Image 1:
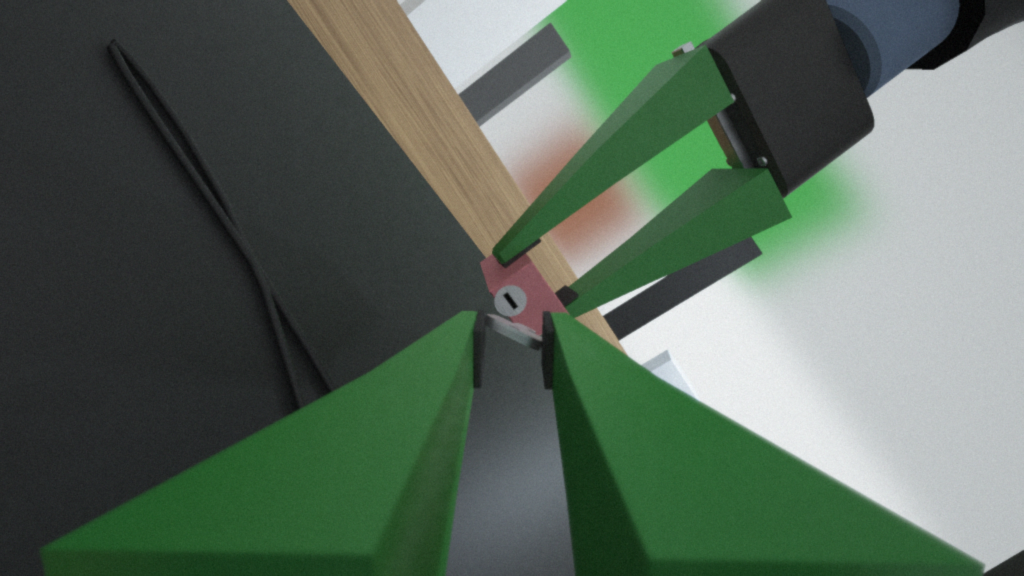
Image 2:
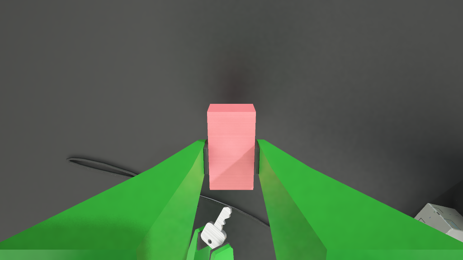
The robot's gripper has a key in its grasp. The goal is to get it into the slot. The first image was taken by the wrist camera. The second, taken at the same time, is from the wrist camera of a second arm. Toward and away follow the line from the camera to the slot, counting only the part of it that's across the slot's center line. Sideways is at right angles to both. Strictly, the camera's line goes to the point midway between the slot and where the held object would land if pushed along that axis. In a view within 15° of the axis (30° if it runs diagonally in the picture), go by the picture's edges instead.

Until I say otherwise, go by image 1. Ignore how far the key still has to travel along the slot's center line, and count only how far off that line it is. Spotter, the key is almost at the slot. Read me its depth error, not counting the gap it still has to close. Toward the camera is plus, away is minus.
-5 mm

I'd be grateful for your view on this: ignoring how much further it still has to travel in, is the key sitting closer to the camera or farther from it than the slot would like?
farther

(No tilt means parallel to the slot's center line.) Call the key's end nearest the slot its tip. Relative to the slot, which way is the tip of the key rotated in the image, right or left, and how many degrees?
Right, 7 degrees

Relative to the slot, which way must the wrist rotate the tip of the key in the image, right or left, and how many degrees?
Left, 7 degrees

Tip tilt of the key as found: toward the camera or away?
As found, the tip is tilted 24° away from the camera.

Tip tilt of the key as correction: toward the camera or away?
As correction, the tip should be tilted 24° toward the camera.

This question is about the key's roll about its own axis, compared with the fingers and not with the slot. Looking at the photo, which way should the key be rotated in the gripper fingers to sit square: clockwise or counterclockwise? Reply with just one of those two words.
counterclockwise

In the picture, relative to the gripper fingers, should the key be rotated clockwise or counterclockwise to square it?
It should be rotated counterclockwise.

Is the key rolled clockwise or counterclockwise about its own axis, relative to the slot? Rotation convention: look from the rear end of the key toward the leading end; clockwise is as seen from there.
Counterclockwise

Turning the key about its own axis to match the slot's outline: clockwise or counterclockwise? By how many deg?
Clockwise, 30 degrees

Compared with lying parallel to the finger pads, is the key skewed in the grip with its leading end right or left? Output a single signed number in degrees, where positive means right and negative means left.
+9

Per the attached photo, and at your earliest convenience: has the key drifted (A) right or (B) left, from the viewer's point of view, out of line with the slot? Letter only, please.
A

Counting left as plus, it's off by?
-2 mm
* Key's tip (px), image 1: (527, 330)
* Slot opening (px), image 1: (510, 300)
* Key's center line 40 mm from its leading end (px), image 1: (511, 332)
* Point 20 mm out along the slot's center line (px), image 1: (516, 315)
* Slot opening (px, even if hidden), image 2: (223, 177)
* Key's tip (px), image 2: (229, 207)
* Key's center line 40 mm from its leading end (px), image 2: (209, 241)
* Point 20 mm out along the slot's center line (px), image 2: (223, 199)
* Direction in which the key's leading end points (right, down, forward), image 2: [0.42, -0.84, -0.33]
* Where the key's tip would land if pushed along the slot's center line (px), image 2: (229, 177)
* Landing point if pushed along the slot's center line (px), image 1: (517, 308)
